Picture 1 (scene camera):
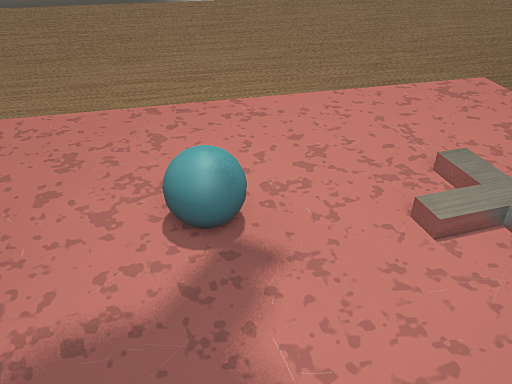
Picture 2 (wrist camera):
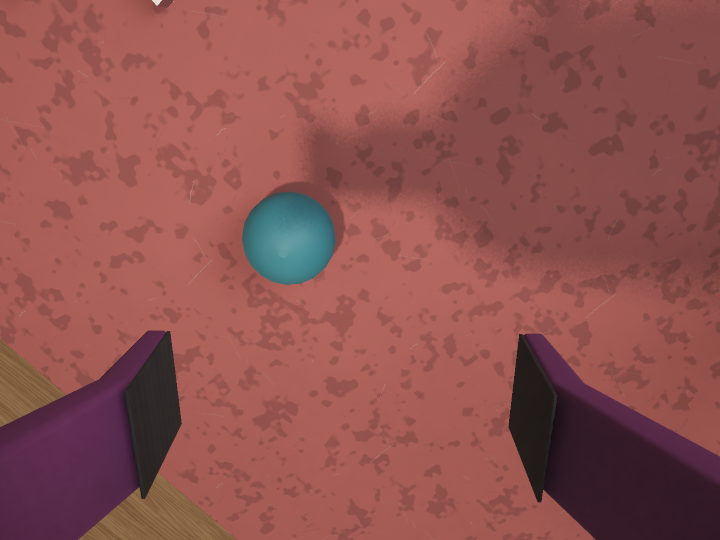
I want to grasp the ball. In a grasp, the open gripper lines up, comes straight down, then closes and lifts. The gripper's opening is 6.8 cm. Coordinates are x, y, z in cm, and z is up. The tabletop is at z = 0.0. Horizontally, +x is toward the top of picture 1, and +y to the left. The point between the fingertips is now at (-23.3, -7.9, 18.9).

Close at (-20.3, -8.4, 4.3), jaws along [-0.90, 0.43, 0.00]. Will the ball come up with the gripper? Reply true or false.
false
